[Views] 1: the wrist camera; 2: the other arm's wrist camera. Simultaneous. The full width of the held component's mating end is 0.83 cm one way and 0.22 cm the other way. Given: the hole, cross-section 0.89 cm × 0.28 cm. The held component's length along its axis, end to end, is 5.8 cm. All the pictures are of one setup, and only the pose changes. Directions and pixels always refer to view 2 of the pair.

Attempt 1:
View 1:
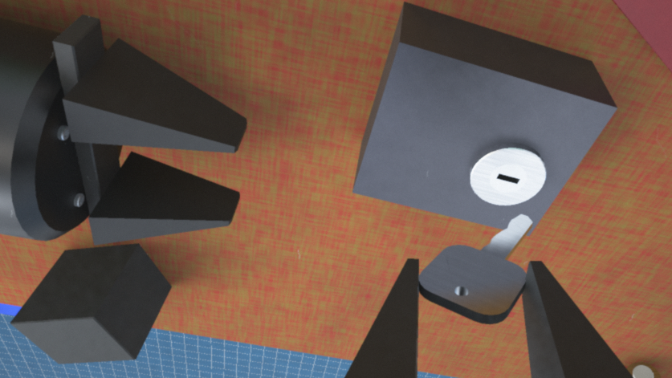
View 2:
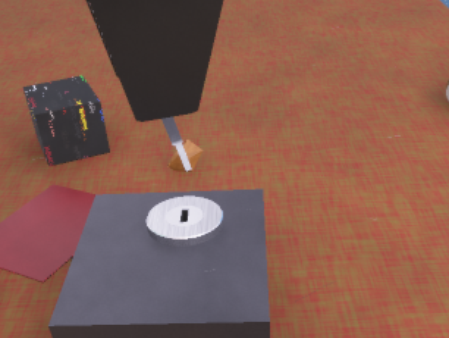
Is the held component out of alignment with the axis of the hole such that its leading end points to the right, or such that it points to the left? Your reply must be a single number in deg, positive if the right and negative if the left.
9
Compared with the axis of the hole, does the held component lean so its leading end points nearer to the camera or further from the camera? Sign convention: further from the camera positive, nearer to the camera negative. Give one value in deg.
32
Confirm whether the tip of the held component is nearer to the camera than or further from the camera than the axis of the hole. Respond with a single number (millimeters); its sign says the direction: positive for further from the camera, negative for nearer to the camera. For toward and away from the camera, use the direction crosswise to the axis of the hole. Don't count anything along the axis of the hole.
5
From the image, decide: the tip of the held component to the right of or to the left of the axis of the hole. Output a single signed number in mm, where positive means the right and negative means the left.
3

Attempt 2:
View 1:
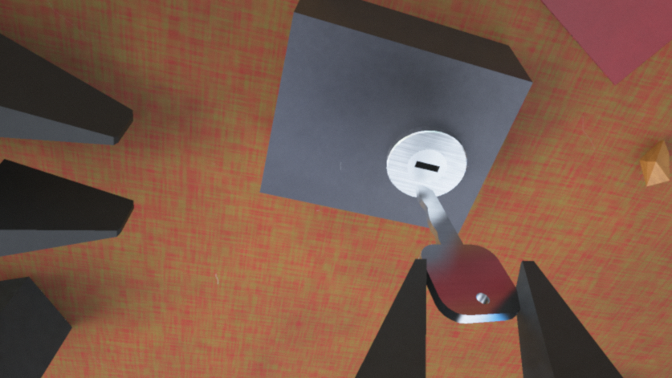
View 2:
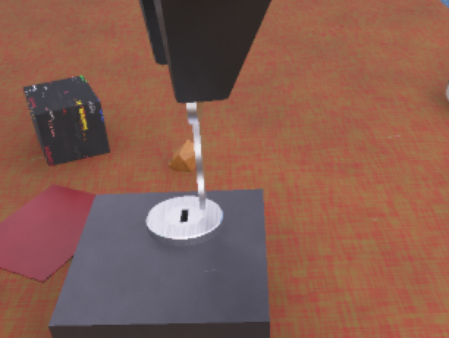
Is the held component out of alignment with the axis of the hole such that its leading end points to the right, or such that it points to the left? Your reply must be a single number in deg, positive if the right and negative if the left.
-1
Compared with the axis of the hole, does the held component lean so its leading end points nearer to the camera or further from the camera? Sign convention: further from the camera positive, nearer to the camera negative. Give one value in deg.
-15
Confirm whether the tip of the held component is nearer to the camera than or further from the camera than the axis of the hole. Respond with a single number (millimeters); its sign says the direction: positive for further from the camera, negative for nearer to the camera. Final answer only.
-2
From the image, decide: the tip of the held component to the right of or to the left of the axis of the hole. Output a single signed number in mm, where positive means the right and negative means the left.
7

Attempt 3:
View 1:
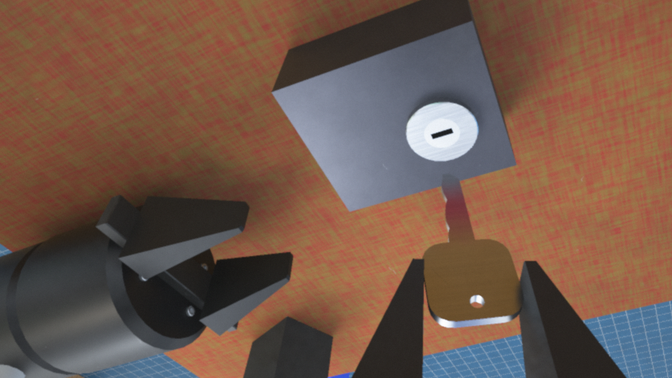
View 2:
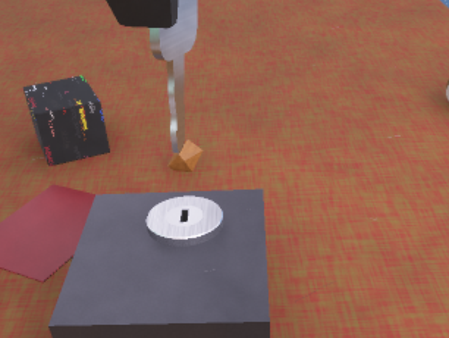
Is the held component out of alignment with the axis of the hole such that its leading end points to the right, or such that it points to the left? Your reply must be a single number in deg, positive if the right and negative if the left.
-5
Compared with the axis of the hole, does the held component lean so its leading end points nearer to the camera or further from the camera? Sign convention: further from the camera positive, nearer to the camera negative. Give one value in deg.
-4
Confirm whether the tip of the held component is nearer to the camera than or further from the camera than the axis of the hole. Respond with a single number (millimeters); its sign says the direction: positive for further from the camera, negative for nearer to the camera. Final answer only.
0
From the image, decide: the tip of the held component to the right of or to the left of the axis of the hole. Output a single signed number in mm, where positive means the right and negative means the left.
0

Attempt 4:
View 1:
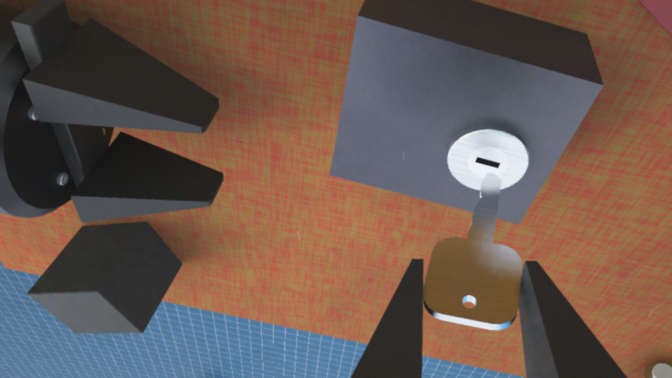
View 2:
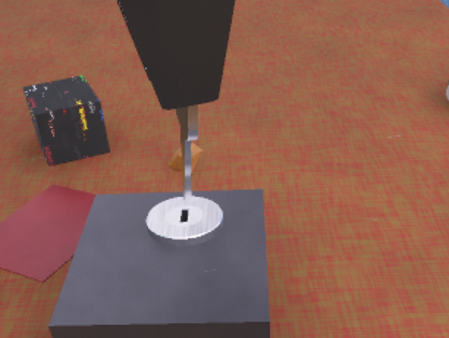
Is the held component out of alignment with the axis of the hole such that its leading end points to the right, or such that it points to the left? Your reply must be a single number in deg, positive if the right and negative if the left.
-4
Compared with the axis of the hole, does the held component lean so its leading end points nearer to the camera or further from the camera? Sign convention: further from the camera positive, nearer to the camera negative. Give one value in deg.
6
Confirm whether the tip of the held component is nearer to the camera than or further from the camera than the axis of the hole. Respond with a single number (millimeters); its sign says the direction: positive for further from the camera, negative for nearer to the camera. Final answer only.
1
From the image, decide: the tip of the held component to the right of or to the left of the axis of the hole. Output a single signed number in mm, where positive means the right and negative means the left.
2

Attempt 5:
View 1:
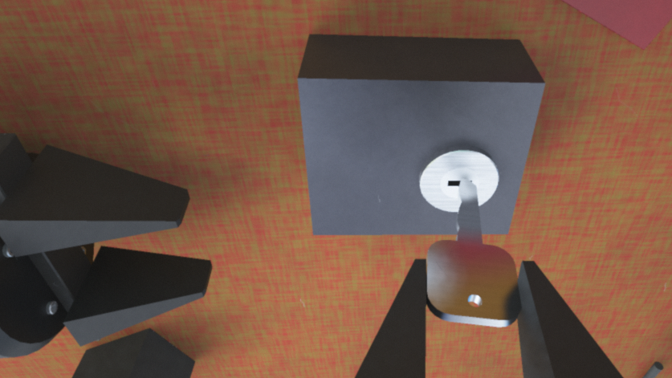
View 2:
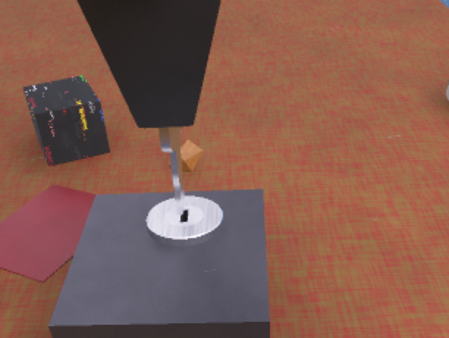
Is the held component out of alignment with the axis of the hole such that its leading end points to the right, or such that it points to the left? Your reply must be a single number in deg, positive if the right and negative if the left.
-1
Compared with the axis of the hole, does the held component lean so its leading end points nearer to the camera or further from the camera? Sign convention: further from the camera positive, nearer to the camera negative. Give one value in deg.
5
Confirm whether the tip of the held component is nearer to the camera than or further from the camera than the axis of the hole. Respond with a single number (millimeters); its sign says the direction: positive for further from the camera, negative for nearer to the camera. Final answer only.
2
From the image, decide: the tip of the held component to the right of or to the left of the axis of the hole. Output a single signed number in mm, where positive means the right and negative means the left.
-1

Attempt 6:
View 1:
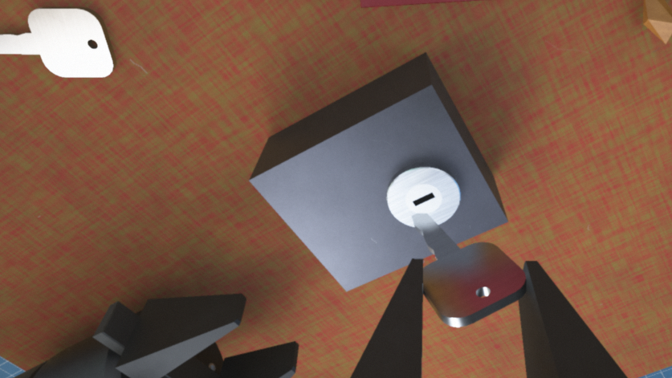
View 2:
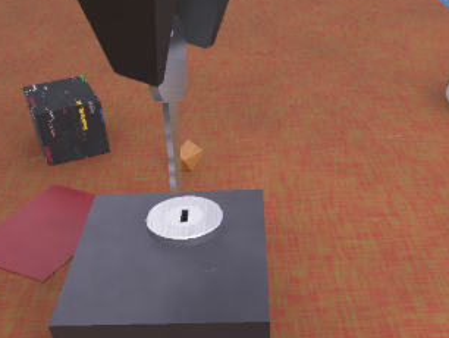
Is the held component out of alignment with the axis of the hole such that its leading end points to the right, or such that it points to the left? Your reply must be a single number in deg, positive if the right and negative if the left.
-3
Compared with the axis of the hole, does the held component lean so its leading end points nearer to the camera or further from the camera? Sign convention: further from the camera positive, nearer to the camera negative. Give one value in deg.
-22
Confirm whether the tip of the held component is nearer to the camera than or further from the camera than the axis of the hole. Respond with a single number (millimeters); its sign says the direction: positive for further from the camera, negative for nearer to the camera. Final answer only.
-3
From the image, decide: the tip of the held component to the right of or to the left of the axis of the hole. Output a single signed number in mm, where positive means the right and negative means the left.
-2
